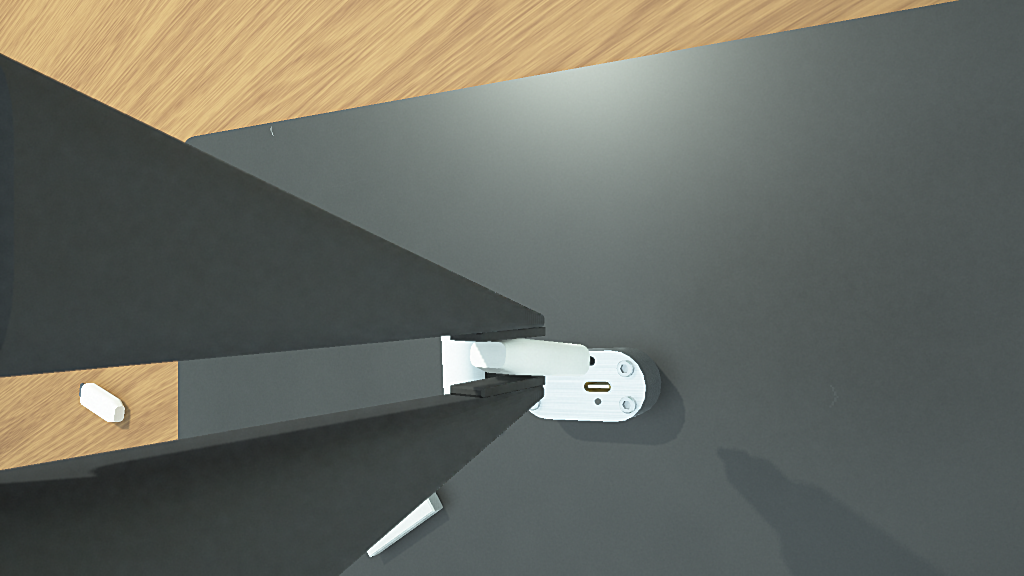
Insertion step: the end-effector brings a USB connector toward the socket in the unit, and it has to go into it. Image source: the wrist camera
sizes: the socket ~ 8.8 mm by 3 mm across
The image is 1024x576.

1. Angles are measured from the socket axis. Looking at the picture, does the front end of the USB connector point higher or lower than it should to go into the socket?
lower
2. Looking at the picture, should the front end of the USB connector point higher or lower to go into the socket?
higher
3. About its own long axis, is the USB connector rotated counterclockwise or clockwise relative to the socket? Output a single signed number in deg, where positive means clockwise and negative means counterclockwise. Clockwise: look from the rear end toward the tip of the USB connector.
4
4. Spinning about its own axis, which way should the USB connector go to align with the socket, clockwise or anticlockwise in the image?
It should go anticlockwise.
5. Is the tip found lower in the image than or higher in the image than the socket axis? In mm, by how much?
7.9 mm higher
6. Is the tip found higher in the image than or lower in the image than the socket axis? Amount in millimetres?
7.9 mm higher
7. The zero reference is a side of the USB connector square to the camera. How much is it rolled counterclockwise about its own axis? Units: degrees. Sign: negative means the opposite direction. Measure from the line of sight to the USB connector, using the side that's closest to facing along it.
0
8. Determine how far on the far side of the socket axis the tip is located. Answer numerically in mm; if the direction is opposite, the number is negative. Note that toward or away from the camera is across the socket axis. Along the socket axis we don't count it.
-12.5
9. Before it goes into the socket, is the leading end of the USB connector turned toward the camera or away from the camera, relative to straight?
away
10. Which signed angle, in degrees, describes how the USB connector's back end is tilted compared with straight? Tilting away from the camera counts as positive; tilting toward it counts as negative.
-2°
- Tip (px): (580, 360)
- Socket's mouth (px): (597, 386)
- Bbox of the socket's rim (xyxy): [584, 381, 610, 391]
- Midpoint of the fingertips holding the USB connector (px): (530, 354)
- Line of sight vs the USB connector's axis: 27°
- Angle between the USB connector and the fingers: 6°
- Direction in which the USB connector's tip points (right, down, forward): [0.54, 0.11, 0.83]
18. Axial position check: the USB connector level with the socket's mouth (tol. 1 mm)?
No
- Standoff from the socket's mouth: 29.4 mm
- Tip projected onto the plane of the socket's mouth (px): (628, 351)
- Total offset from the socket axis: 14.7 mm
